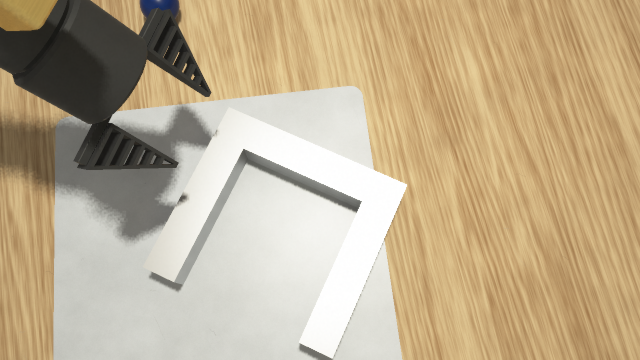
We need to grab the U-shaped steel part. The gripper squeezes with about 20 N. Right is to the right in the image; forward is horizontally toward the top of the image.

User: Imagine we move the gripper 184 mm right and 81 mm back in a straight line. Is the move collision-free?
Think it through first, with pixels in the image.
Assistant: Path of the gripper's tip: (192, 129) to (447, 237)
Height above the table: 94 mm to 94 mm
Nothing is in the way.
Answer: Yes.
